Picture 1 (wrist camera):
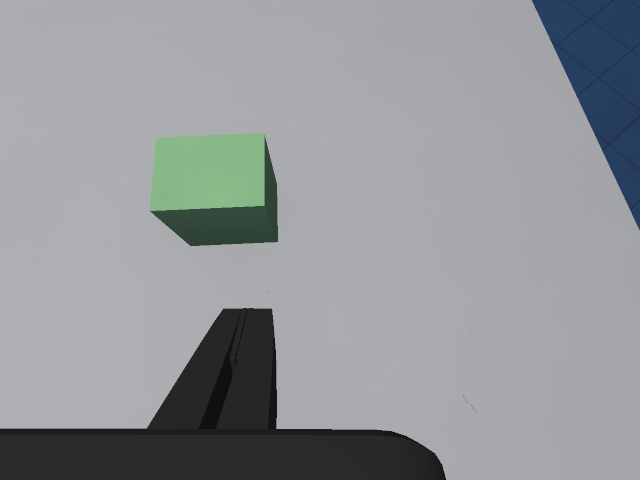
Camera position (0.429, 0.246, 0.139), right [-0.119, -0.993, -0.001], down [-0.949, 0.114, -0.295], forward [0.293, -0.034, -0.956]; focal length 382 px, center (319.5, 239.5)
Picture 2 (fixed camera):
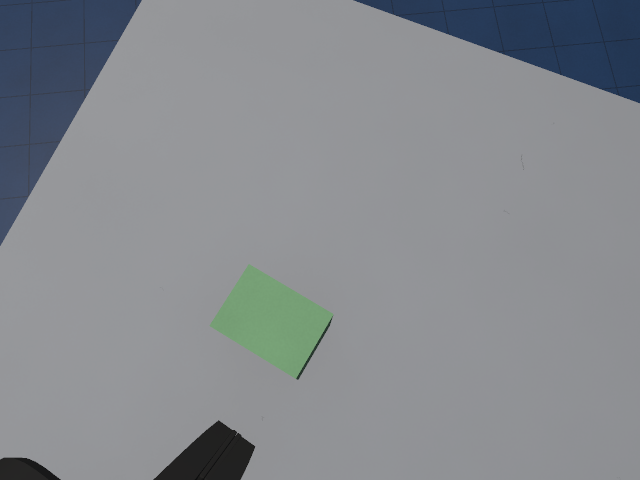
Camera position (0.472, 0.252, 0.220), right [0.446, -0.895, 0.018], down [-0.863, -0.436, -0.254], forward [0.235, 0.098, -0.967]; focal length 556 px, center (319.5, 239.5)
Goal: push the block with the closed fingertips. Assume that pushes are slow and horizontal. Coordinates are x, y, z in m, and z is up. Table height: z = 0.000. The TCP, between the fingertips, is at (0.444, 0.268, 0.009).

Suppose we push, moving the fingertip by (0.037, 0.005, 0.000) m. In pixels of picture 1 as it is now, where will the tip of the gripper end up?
(229, 218)

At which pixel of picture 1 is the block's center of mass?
(223, 195)

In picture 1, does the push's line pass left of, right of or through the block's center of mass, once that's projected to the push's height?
Through it

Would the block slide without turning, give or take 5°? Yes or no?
Yes

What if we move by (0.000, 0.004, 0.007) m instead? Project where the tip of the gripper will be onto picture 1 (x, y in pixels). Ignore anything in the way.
(233, 320)

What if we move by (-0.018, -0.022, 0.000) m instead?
(322, 368)

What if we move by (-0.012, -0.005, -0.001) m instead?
(269, 356)
